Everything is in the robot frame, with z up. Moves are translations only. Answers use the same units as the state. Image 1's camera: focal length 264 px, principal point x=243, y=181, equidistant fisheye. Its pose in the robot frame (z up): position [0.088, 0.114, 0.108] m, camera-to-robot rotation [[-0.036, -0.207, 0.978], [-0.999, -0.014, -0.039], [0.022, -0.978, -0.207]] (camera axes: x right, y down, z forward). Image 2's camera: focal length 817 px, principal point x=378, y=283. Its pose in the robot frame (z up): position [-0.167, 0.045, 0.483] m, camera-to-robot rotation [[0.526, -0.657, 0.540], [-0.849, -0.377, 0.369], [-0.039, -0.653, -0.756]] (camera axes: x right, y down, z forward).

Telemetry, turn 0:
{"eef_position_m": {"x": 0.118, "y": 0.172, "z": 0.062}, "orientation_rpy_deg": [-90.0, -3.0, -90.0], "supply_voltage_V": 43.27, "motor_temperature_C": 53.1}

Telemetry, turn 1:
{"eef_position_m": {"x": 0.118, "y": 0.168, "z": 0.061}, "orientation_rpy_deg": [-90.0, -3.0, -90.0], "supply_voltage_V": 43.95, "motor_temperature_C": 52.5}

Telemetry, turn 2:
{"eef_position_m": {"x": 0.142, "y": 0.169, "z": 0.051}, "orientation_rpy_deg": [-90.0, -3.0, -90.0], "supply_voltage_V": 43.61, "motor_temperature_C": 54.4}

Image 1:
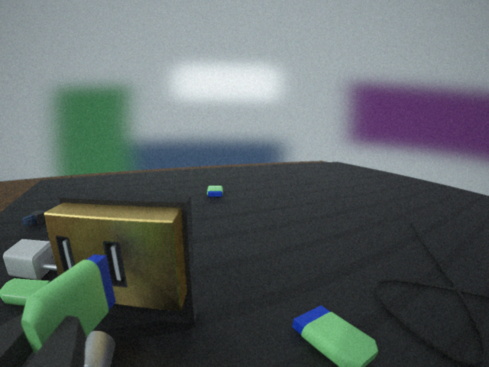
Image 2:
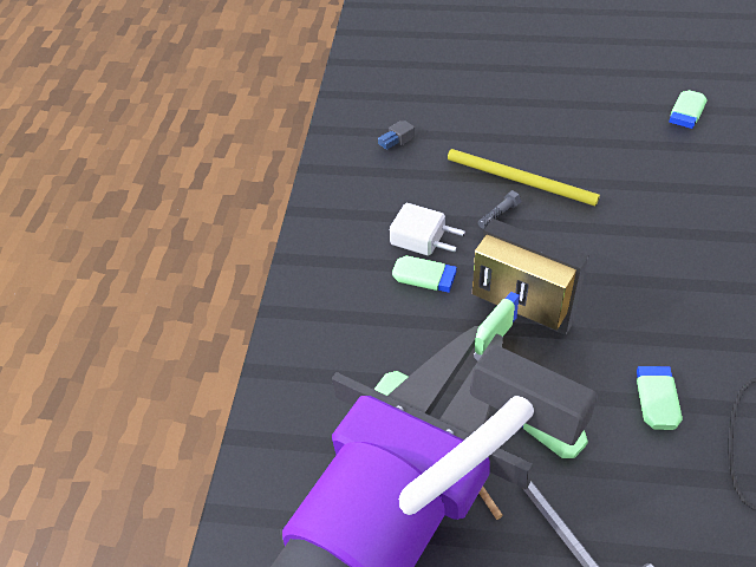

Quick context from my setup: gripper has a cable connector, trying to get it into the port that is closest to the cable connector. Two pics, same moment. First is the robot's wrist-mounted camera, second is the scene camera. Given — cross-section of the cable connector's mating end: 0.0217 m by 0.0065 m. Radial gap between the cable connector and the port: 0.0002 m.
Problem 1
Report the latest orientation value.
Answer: [-90.0, -3.0, -90.0]
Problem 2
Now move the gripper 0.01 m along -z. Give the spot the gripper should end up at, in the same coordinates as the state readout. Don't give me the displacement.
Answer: {"x": 0.142, "y": 0.169, "z": 0.041}
